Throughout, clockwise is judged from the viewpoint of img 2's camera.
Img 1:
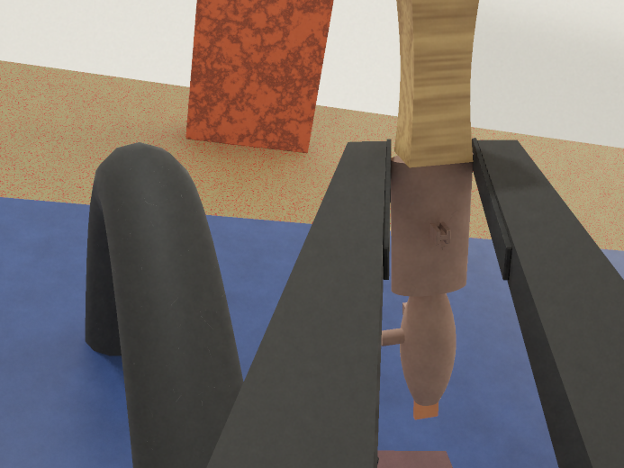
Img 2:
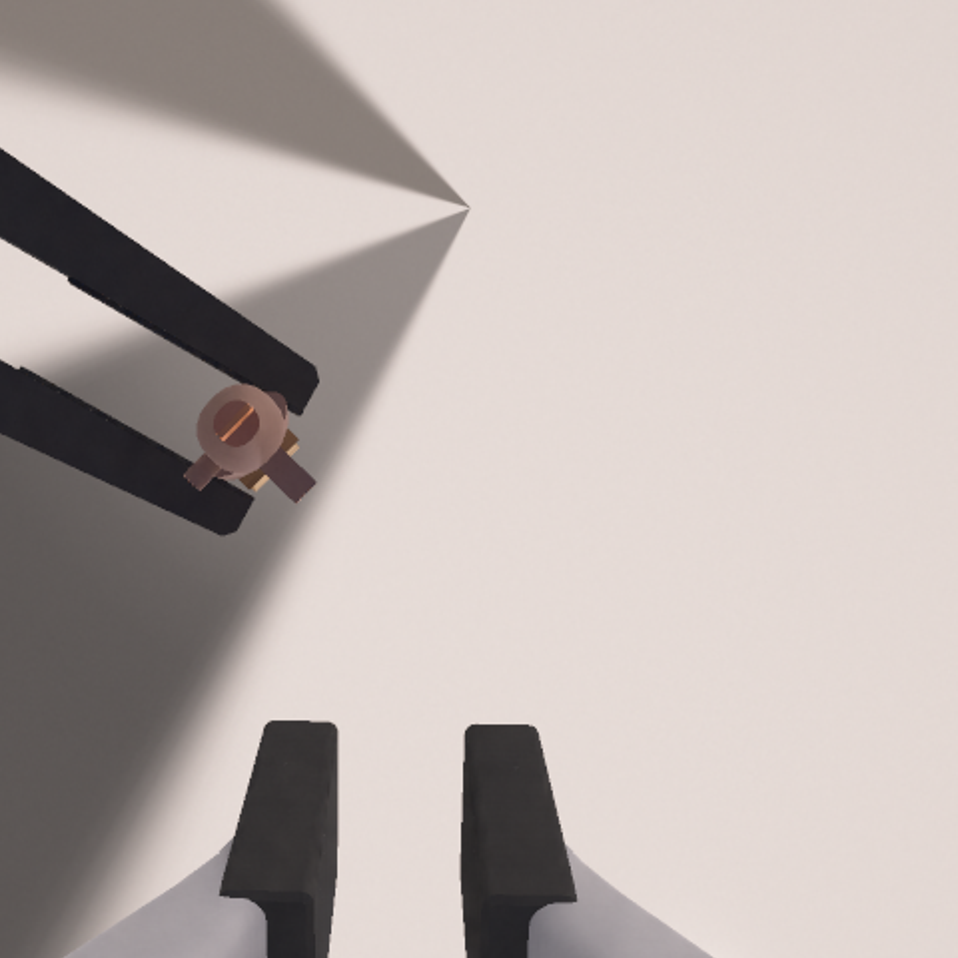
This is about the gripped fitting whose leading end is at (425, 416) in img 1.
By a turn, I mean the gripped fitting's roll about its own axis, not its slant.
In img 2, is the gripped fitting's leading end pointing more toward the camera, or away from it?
Toward
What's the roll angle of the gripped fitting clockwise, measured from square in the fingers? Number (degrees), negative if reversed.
15
